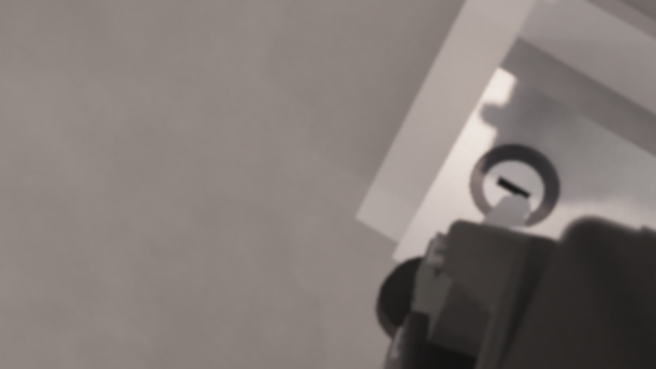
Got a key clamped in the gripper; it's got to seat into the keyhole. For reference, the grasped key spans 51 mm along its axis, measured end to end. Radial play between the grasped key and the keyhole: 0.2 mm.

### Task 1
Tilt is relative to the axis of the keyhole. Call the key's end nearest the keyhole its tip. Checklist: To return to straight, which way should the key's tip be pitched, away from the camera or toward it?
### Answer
The tip should be pitched 9° away from the camera.
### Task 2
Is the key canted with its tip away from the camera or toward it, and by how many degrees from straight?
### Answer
Tip toward the camera, 9°
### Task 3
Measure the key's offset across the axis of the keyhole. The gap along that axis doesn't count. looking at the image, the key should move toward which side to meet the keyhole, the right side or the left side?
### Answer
the left side
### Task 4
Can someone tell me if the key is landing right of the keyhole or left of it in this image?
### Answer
It's landing right of it.
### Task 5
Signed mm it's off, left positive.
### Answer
-3.2 mm
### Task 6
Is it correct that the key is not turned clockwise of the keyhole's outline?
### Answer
Yes
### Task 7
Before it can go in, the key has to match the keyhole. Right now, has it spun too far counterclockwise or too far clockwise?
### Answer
counterclockwise
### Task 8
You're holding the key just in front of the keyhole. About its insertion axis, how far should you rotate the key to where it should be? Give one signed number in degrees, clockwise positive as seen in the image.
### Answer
+8°
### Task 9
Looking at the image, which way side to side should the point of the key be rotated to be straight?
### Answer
Left
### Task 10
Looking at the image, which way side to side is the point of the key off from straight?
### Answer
Right
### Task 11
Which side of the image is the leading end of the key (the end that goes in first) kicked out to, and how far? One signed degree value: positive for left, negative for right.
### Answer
-13°
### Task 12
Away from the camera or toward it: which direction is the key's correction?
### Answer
Away from the camera.
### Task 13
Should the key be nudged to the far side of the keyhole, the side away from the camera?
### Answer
Yes
